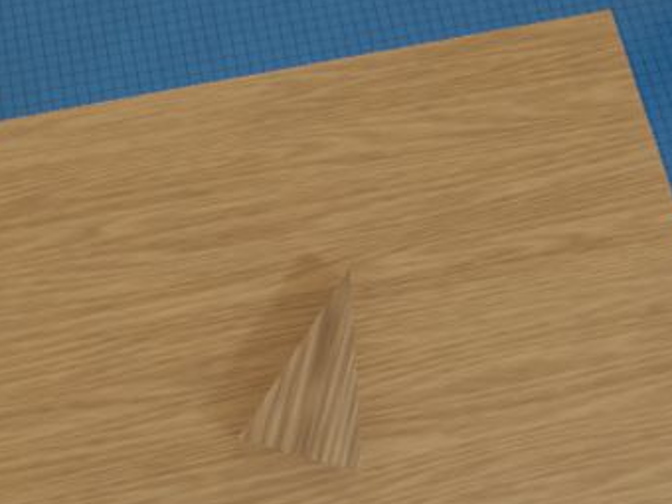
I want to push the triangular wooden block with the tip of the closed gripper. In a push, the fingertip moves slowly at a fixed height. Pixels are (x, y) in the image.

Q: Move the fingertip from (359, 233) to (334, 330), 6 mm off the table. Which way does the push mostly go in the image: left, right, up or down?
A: down

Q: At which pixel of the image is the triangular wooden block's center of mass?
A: (315, 392)

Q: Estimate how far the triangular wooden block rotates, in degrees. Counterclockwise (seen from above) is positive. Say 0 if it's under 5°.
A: 0
